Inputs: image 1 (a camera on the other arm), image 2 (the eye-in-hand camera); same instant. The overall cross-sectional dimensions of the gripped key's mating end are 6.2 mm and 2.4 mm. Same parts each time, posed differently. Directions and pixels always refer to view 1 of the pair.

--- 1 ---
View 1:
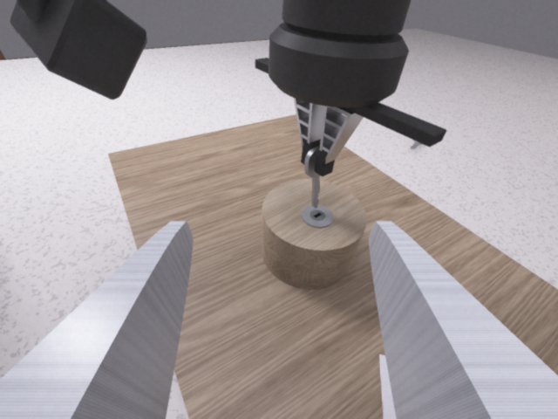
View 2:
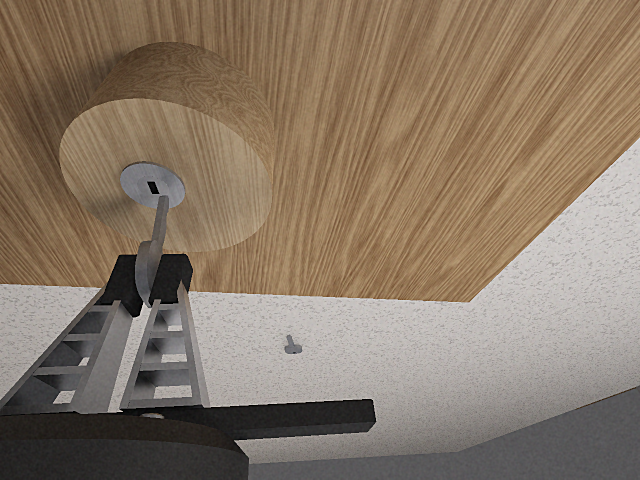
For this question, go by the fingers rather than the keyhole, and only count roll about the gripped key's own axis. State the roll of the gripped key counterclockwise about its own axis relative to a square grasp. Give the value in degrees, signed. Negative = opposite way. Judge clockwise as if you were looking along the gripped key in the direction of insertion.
0
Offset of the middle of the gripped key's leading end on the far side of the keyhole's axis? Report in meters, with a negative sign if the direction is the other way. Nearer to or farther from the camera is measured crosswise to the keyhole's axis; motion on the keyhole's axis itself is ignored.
0.005
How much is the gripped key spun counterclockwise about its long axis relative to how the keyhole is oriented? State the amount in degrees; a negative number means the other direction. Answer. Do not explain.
0
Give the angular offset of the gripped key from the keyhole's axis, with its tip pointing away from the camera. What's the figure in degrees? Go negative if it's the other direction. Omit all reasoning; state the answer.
-3
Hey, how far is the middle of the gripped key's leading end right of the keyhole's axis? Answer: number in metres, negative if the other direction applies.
-0.003
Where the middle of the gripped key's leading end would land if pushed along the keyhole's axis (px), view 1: (314, 210)
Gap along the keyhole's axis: 0.004 m

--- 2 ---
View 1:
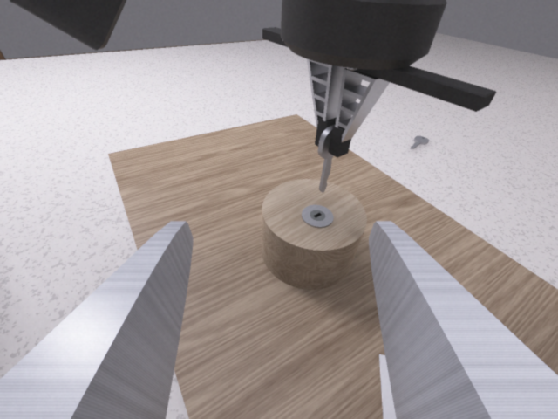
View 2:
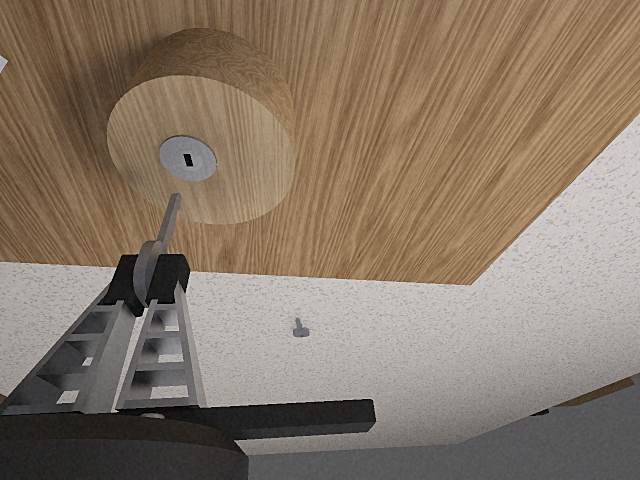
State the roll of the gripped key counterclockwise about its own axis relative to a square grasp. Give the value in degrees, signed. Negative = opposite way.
0
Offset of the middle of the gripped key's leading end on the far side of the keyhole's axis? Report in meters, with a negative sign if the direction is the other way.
0.000
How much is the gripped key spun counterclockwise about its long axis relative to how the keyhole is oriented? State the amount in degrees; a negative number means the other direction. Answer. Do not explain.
0
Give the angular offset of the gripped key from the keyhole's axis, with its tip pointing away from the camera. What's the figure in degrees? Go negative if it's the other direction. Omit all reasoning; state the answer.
0
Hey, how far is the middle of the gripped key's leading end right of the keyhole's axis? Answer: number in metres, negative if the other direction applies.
0.000
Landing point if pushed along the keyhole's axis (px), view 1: (317, 215)
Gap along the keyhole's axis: 0.023 m
